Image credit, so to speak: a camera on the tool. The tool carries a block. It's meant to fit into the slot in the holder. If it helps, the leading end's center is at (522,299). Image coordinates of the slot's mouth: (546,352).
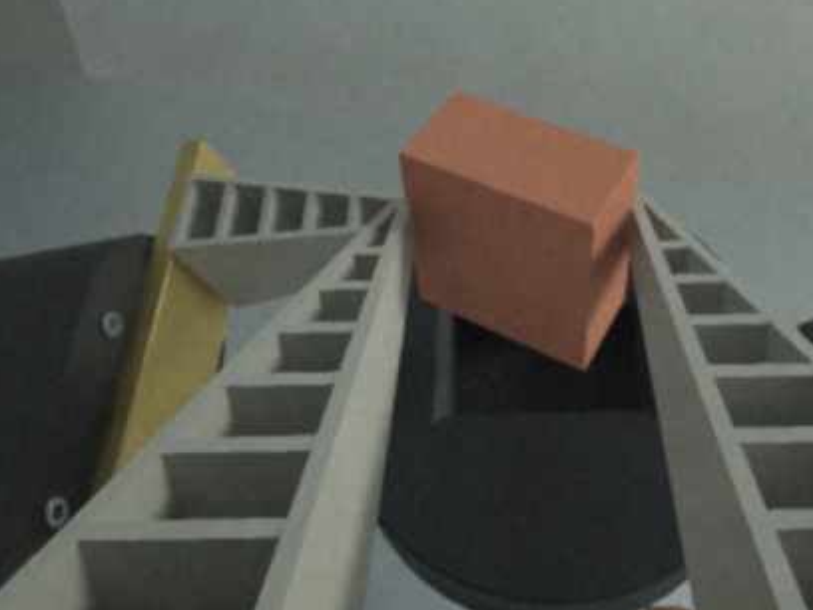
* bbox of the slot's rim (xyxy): [446, 299, 650, 410]
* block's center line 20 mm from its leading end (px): (520,210)
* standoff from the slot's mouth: 12.1 mm
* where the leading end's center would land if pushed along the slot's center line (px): (523,334)
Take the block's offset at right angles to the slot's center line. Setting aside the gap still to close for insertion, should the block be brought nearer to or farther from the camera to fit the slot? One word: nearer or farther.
nearer
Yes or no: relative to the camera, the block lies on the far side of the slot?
Yes
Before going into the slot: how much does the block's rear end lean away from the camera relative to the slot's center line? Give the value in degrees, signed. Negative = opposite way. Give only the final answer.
9
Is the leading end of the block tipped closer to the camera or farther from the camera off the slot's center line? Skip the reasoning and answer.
closer
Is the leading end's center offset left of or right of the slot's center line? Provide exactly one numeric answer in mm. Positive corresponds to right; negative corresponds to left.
-3.6
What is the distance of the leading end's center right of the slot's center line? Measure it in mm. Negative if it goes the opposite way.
-3.6
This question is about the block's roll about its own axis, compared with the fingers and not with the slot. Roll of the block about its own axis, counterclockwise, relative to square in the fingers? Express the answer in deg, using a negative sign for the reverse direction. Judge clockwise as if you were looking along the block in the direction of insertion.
-29
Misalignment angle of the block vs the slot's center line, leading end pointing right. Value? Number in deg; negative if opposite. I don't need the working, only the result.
-1
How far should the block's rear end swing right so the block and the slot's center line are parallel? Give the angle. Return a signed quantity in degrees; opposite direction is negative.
-1
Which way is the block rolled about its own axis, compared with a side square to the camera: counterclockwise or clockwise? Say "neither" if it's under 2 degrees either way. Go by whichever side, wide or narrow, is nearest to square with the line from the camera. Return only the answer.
clockwise
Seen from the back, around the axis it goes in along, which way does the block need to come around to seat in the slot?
Counterclockwise
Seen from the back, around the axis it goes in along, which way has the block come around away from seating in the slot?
Clockwise
